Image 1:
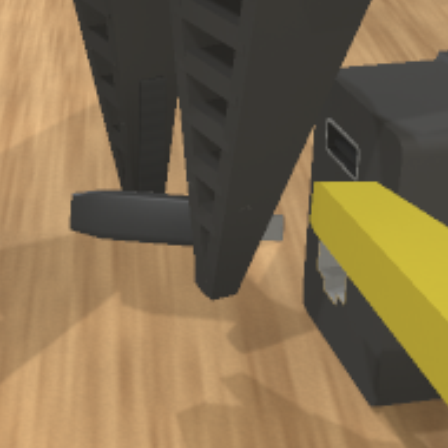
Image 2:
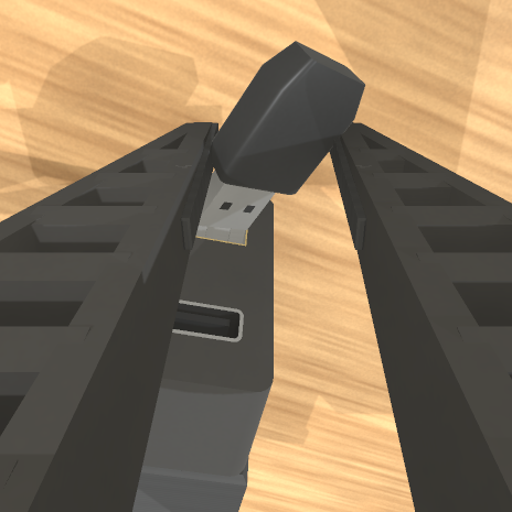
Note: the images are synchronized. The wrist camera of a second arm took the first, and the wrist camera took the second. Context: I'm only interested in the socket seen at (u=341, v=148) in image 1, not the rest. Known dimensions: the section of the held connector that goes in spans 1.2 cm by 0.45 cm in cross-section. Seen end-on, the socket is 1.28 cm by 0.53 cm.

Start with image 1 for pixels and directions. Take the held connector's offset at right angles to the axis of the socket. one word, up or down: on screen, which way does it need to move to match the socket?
up
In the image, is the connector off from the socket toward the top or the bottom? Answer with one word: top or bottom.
bottom
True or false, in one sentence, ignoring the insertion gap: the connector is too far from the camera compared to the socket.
True, it is too far from the camera.
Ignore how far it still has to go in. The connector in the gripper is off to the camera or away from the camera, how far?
Away from the camera, 6.3 mm.
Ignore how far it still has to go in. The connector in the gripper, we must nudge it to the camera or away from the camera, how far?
To the camera, 6.3 mm.
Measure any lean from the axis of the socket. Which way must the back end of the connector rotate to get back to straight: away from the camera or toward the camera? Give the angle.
Toward the camera, 18°
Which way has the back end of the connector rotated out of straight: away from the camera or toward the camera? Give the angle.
Away from the camera, 18°
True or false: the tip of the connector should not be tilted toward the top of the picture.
False
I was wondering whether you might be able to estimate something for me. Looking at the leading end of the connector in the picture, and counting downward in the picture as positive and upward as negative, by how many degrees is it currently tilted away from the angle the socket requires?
+10°
